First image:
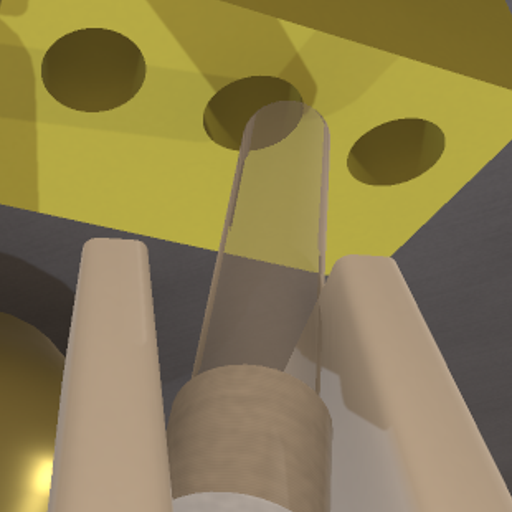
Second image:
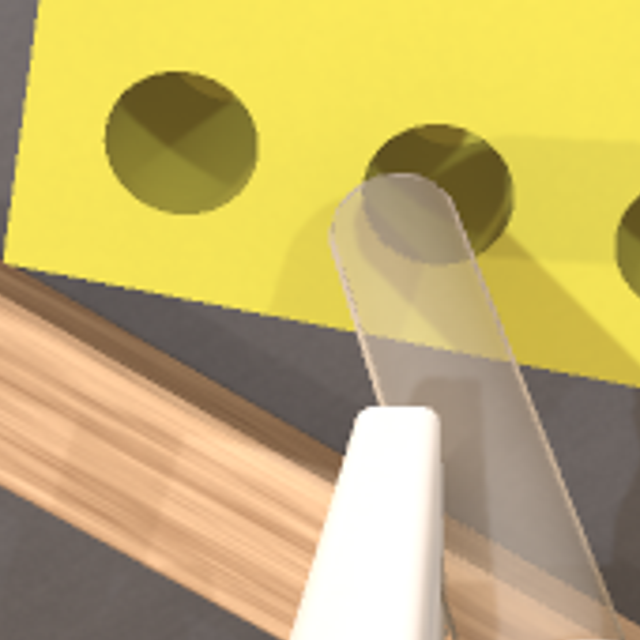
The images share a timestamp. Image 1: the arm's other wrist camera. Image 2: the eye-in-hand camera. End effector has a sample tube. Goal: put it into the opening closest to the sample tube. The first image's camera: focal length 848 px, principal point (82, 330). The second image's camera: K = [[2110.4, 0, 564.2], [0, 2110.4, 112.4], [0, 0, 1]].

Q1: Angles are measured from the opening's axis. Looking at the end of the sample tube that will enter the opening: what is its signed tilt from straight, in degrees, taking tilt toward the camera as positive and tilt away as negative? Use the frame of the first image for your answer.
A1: -21°
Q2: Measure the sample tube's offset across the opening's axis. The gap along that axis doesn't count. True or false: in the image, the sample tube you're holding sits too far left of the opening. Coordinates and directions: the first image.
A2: False
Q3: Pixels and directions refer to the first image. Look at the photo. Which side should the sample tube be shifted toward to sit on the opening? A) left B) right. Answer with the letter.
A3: A
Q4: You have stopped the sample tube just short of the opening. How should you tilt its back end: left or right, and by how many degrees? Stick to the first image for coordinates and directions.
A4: Right, 8°
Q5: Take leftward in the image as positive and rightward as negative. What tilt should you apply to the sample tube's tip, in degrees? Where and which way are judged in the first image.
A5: 8°
